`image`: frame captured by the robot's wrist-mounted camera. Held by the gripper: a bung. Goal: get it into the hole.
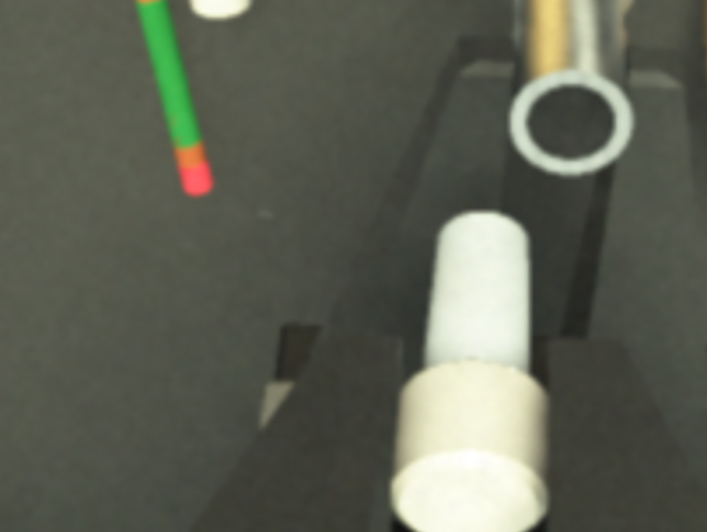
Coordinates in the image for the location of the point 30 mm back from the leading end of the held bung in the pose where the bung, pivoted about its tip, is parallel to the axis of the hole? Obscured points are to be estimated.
[473, 422]
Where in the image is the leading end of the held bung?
[483, 243]
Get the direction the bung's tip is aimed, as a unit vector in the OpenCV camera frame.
[0.01, -0.69, 0.72]
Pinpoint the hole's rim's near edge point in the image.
[572, 83]
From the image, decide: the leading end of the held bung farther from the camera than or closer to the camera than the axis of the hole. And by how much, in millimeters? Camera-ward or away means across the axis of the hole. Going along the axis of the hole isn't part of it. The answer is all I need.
Closer, 0.4 mm
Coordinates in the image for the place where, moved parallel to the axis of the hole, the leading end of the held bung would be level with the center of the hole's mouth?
[490, 118]
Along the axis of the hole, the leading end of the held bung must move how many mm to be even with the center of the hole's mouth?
27.3 mm
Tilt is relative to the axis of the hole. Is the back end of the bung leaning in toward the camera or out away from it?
away
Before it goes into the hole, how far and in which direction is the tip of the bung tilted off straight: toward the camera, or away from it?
10.4° toward the camera
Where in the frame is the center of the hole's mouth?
[571, 122]
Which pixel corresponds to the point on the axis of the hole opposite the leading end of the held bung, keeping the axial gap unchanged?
[574, 248]
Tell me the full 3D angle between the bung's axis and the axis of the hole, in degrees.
10.4°
